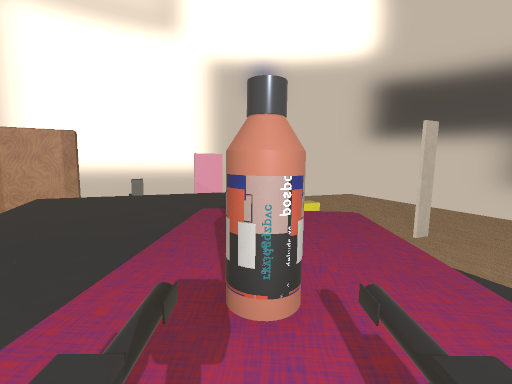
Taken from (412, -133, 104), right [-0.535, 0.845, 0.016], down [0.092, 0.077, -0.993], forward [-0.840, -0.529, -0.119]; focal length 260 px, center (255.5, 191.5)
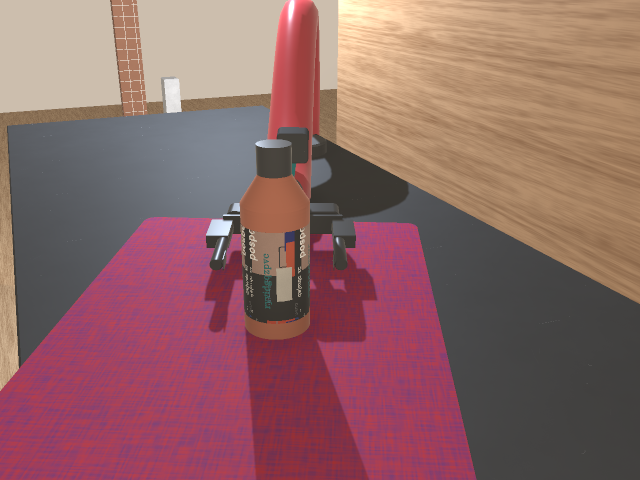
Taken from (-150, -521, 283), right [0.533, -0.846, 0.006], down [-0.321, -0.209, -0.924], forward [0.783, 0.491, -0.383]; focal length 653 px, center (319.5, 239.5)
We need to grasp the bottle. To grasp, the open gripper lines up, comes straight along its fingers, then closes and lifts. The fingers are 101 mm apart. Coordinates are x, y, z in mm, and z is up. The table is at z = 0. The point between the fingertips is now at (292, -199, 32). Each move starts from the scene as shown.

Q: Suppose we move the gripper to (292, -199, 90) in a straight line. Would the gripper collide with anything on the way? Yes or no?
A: No

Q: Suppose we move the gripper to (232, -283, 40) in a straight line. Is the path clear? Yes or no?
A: No

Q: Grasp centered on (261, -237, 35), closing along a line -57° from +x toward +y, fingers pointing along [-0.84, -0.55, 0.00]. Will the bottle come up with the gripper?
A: Yes.

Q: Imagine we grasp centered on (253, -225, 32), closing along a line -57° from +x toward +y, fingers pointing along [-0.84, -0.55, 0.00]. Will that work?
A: Yes.

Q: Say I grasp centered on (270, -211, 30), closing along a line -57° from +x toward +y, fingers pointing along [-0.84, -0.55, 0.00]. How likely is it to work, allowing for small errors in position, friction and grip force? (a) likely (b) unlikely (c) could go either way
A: b

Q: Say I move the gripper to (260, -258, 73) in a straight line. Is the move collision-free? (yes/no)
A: no

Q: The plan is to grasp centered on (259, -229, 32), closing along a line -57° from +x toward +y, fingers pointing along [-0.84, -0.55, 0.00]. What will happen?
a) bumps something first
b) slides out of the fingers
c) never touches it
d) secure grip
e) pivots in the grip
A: d

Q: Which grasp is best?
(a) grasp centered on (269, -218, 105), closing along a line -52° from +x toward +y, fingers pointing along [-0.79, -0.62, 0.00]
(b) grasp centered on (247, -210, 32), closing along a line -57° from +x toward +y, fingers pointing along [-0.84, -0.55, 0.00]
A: (b)

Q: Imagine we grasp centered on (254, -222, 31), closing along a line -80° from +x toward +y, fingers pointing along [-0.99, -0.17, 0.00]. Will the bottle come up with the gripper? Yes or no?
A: Yes
